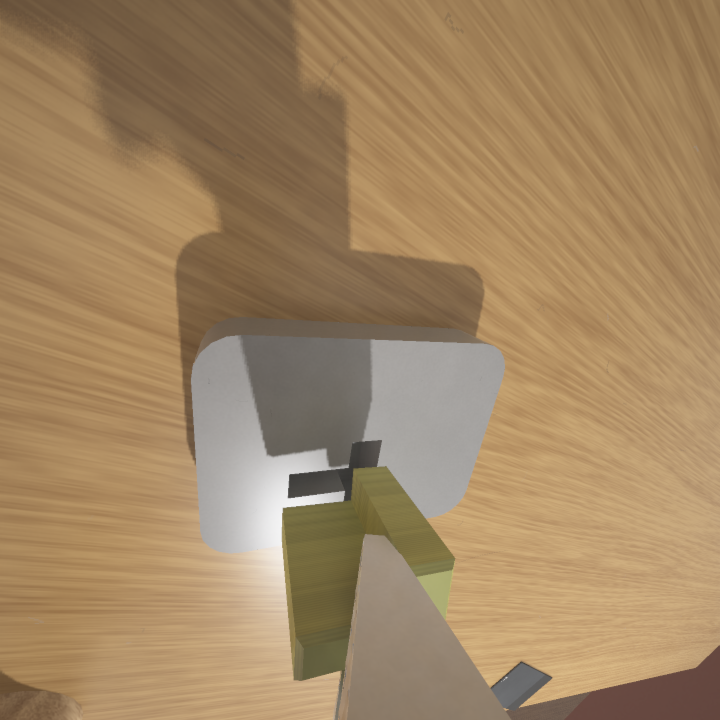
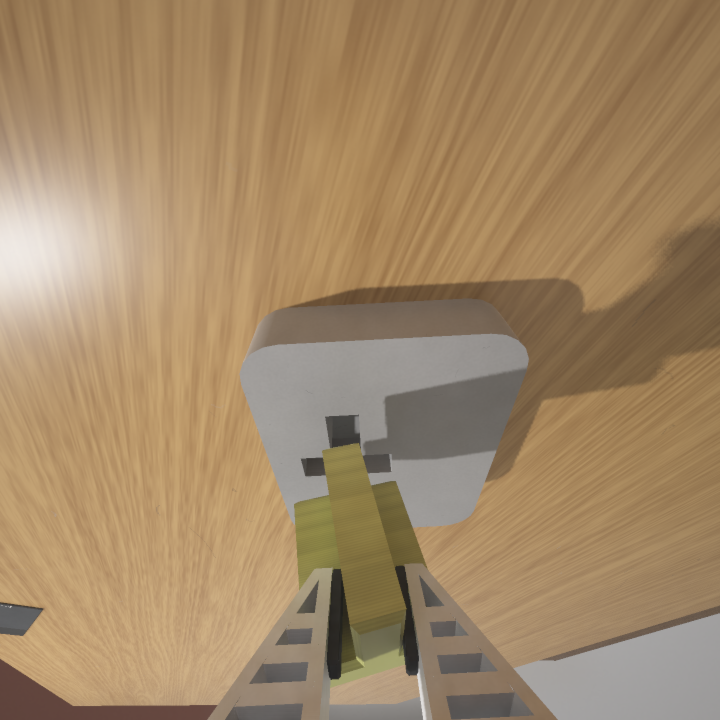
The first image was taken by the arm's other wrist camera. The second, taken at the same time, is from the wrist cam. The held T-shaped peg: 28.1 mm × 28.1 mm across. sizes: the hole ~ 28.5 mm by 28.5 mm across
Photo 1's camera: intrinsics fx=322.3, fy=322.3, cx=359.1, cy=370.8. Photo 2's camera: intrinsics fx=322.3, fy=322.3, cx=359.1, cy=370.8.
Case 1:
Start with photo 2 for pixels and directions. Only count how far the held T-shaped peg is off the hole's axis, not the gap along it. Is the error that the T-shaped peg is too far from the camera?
No
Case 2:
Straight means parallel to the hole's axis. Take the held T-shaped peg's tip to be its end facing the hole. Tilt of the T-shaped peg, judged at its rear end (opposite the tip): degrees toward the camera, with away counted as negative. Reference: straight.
4°
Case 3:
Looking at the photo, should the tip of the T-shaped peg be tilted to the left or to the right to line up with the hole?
To the right.
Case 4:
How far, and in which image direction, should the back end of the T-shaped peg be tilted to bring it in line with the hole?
10° to the left
